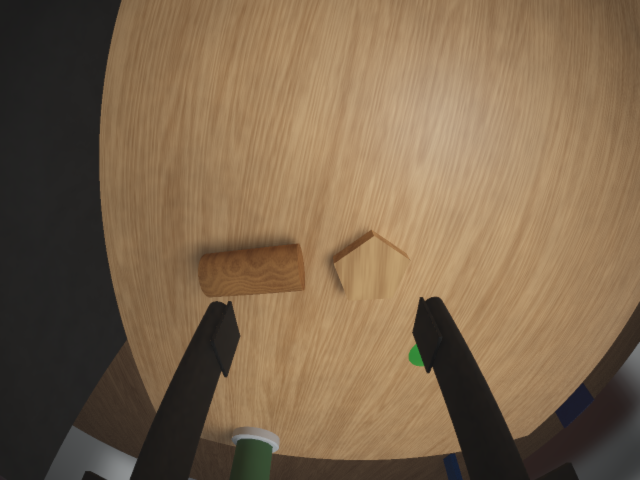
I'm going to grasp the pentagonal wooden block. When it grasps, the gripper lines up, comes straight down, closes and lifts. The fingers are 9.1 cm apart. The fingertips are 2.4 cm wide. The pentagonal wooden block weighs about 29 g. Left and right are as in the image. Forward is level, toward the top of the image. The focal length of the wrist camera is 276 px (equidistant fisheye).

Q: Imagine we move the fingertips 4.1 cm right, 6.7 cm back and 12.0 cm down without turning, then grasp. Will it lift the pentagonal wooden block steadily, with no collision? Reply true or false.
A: true

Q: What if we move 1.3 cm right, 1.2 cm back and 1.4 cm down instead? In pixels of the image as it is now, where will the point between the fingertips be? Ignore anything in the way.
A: (348, 319)

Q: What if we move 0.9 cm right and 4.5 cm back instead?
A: (340, 375)

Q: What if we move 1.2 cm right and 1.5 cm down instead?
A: (348, 301)

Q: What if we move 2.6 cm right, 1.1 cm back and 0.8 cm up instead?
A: (378, 346)
